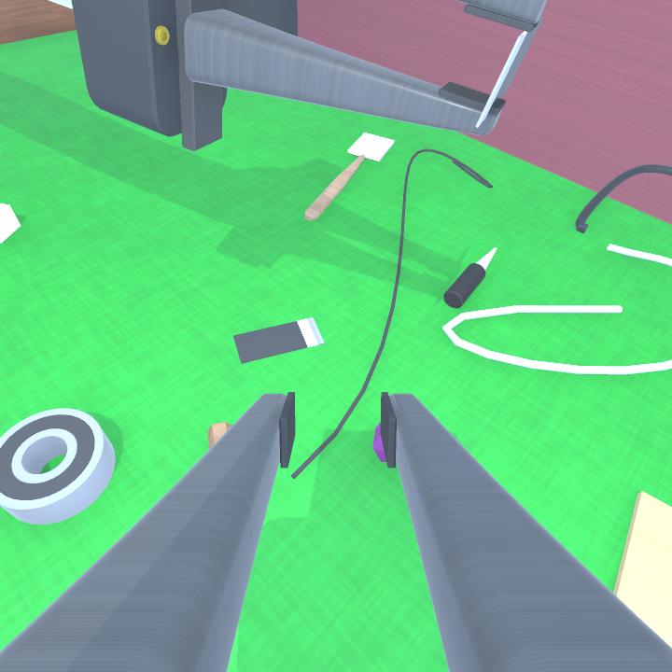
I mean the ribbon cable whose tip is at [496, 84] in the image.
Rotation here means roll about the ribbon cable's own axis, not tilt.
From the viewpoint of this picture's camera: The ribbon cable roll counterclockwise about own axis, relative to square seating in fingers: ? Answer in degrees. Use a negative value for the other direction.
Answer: -5

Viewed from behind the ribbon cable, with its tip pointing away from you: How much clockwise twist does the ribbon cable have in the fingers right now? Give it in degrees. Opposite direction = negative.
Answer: -5
